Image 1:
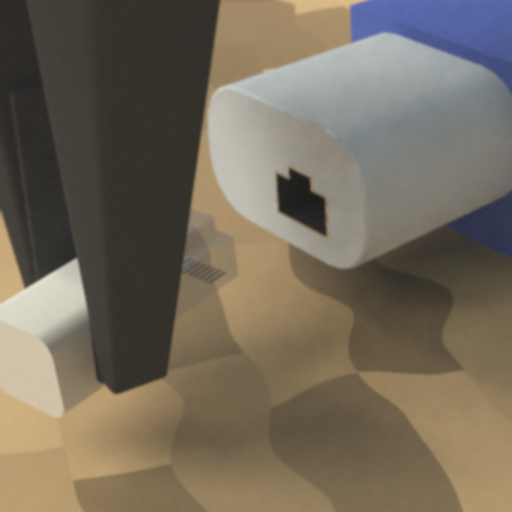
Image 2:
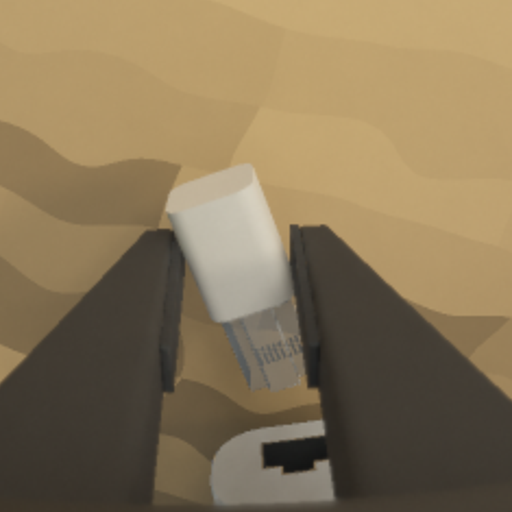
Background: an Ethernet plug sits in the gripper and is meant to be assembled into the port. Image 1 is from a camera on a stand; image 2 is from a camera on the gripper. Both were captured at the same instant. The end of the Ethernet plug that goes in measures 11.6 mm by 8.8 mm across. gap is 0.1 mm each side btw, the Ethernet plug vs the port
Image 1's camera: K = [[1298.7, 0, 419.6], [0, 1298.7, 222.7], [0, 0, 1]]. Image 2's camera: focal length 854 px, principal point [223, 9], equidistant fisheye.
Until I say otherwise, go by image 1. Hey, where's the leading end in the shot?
[207, 244]
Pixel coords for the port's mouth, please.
[301, 204]
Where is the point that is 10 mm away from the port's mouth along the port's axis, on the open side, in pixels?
[249, 226]
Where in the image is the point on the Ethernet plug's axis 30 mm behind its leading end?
[50, 347]
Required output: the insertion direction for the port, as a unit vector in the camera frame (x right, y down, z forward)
[0.72, -0.34, 0.61]
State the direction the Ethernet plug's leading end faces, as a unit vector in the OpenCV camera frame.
[0.57, -0.44, 0.70]
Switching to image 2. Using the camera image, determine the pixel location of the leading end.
[284, 371]
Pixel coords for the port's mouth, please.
[296, 451]
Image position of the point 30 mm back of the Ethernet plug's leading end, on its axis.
[220, 215]
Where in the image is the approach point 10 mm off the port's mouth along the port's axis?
[290, 408]
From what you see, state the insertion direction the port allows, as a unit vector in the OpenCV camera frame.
[0.16, 0.97, 0.17]
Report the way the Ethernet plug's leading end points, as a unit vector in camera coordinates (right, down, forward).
[0.35, 0.93, 0.11]
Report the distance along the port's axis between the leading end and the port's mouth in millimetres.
17.8 mm
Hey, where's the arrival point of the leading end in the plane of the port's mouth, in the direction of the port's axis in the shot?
[297, 451]
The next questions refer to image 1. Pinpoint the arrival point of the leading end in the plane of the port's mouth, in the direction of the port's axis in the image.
[301, 204]
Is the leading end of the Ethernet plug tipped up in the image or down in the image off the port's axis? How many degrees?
Up, 8 degrees
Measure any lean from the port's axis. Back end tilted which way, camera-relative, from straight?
Toward the camera.
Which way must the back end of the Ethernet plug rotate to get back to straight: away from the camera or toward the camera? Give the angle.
Away from the camera, 8°
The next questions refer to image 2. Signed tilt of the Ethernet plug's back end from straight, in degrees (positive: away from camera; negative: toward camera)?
+3°
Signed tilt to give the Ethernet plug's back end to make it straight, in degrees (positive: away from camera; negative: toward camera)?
-3°
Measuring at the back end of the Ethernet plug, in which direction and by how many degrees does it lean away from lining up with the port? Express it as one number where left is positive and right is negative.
+11°
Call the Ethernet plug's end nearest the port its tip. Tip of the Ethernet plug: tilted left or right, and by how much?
Right by 11°
